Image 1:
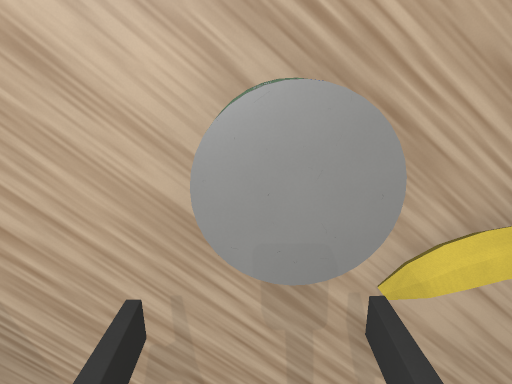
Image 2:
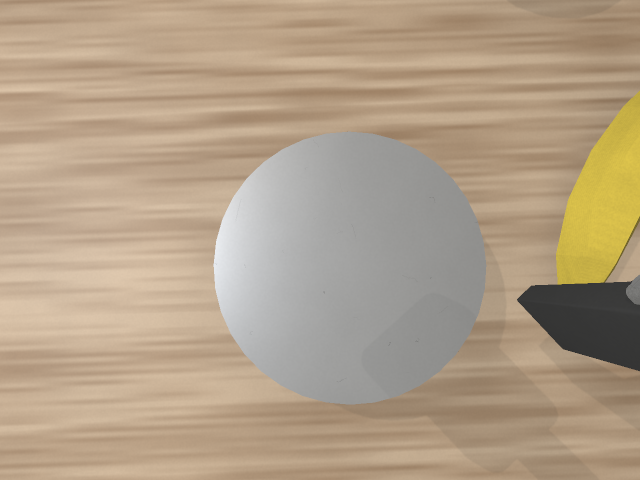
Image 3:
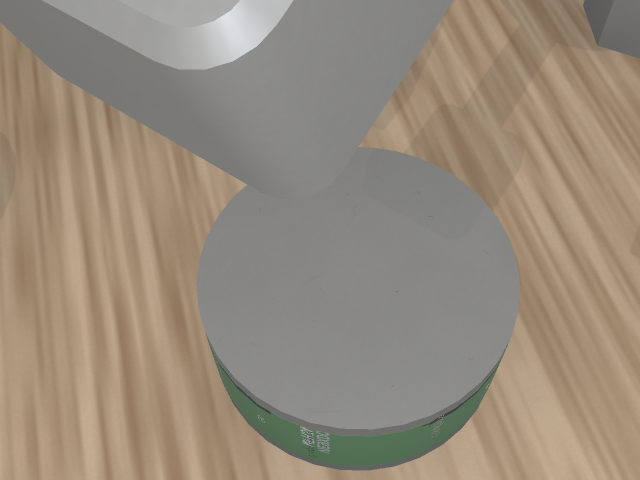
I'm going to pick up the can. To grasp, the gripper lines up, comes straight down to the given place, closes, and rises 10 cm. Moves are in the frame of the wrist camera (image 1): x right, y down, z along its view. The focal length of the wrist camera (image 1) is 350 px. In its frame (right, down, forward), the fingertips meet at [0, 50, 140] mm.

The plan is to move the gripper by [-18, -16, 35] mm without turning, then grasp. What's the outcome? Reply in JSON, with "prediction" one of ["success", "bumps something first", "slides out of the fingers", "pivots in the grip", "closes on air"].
{"prediction": "bumps something first"}

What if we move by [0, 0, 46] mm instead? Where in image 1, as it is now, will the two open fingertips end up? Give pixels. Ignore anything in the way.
[172, 287] and [339, 285]
